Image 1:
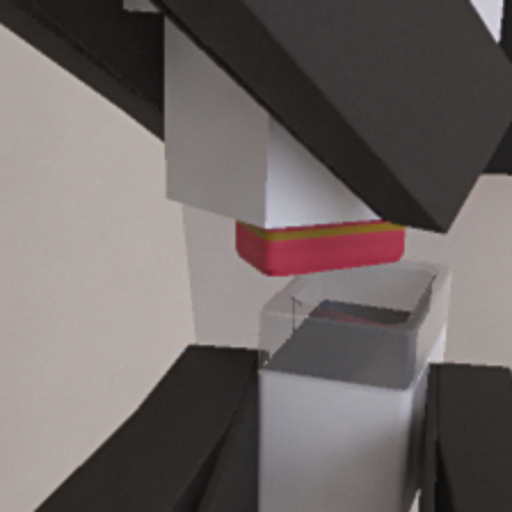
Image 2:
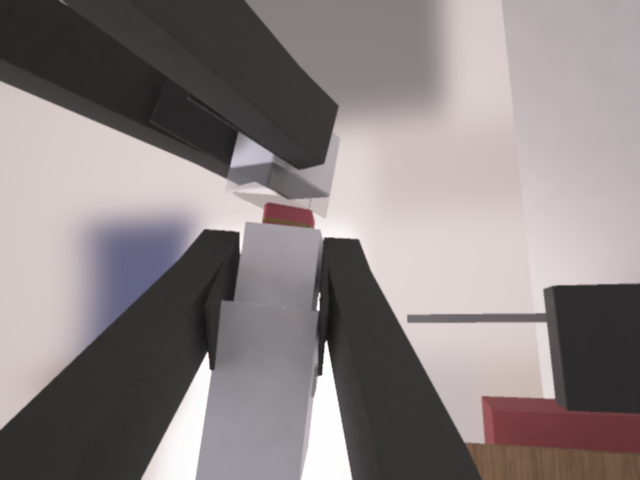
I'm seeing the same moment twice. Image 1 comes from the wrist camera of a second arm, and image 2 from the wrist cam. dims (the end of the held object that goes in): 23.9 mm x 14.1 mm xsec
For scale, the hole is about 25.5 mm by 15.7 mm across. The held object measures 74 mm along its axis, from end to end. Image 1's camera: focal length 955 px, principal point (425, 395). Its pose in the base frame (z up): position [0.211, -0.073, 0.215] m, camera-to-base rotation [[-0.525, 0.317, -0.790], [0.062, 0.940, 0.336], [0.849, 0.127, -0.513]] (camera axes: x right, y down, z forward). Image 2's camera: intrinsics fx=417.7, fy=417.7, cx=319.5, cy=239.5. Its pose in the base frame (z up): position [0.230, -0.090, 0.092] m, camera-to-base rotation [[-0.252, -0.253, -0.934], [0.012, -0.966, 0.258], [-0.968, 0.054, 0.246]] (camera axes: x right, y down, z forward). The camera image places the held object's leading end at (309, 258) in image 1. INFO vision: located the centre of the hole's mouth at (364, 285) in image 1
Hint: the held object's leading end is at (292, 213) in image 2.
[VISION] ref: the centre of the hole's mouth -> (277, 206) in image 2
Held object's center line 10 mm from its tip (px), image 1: (312, 184)
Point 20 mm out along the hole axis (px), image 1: (372, 135)
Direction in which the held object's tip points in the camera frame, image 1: [-0.08, 0.94, 0.34]
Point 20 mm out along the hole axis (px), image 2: (264, 265)
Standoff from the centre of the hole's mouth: 3 mm
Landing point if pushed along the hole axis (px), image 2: (293, 204)
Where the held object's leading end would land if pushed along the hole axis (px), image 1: (308, 278)

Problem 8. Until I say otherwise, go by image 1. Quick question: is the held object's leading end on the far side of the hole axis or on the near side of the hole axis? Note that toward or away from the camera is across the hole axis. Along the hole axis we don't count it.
Far side

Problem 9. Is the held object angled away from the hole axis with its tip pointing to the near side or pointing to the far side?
Near side

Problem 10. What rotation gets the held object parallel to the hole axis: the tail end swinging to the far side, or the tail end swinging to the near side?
Near side

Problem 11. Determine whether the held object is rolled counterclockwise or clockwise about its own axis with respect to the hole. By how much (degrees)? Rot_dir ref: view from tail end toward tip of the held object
34.1° clockwise

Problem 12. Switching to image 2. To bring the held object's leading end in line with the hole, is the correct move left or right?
Left

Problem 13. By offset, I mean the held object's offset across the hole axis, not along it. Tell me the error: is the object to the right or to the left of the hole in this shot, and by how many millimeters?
To the right, 5 millimeters

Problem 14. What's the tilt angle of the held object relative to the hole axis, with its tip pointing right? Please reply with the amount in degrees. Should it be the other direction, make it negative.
-4.0

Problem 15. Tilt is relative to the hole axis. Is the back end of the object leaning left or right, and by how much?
Right, 4.0°
